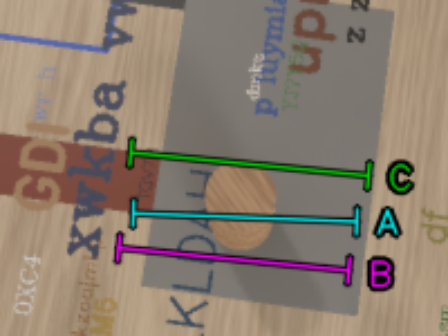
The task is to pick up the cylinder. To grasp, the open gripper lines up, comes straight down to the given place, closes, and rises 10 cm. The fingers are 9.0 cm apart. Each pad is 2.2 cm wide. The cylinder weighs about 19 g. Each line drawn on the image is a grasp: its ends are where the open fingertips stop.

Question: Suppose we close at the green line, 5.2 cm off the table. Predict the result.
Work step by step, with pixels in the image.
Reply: Open fingertips: (130, 152) and (368, 175)
Way in: clear.
The fingers overlap it by 0.4 cm from their tips.
Width at the pads: 2.5 cm
Once gripped, the pads press on it about 15° from head-on.
Weight: about 19 g
Center of mass: (240, 208), 0.8 cm horizontally from the middle of where it's gripped
The pads can hold that.
Answer: It's held firmly, and lifts cleanly.
